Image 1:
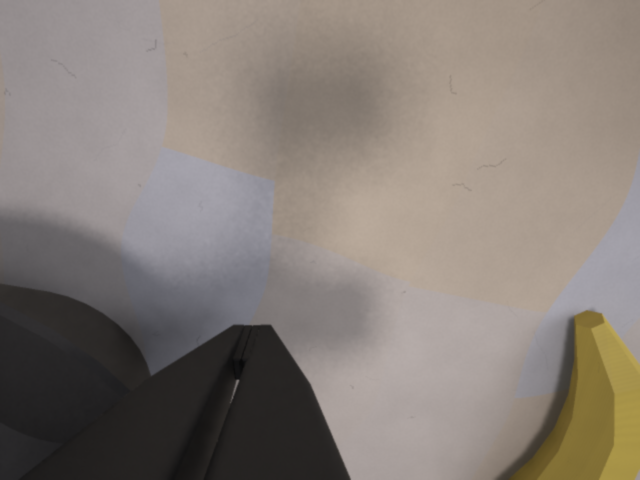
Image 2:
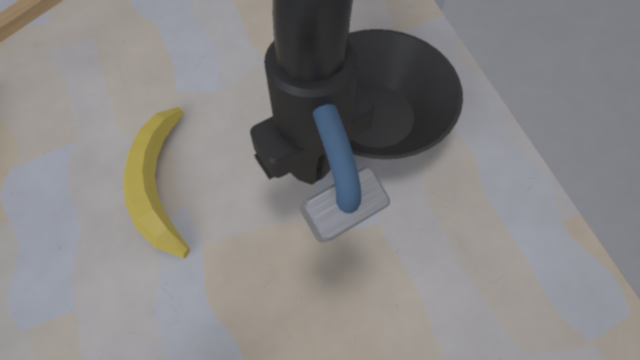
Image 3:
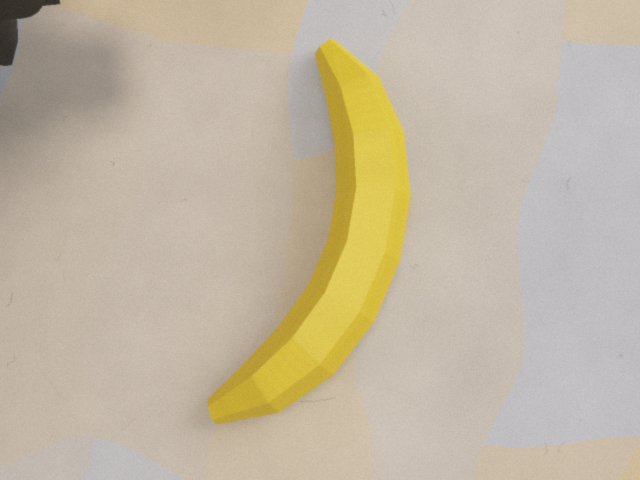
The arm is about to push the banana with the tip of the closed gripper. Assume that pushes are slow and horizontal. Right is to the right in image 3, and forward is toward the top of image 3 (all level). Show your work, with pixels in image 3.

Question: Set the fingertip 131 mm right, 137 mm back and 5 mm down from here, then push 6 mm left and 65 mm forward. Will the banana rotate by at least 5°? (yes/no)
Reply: Center of mass: (340, 243)
Path: (359, 440) to (342, 255)
The line of the push goes through the center of mass.
The fingertip meets that side 46° from head-on, so it slides along it, and the force ends up left of the center of mass.
That turns it clockwise.
Answer: yes
